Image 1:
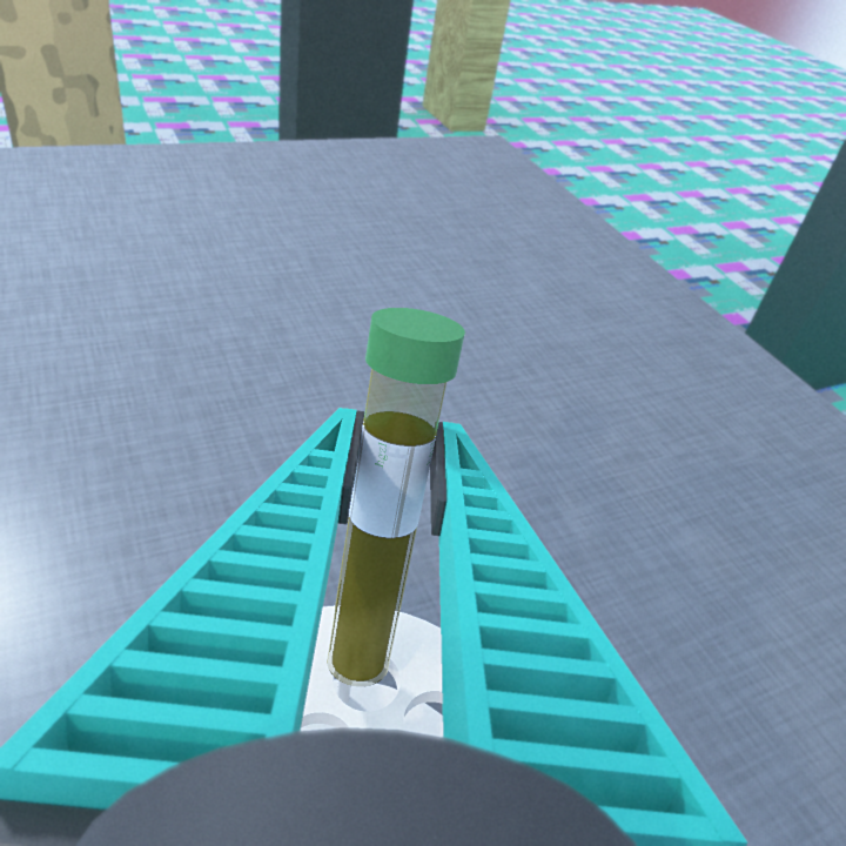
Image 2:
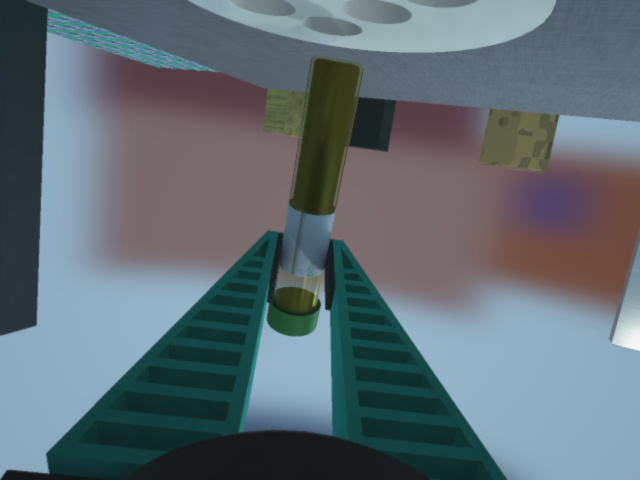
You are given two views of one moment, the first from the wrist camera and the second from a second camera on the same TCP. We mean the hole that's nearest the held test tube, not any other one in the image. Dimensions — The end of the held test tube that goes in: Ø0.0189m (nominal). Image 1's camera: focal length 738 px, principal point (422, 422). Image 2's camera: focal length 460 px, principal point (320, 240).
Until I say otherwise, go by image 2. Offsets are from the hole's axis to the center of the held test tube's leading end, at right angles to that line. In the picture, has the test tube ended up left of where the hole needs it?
No
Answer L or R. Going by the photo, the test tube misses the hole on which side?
R
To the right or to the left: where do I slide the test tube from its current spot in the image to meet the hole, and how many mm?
To the left, 4 mm
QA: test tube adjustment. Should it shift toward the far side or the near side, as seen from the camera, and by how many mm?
Far side, 2 mm
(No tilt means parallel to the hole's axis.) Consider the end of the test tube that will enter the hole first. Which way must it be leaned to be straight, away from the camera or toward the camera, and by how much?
Away from the camera, 15°
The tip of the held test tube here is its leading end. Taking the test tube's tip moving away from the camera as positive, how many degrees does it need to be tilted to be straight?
15°
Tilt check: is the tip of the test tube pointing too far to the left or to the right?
right
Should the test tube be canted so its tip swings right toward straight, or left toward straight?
Left
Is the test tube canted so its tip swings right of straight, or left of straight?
Right
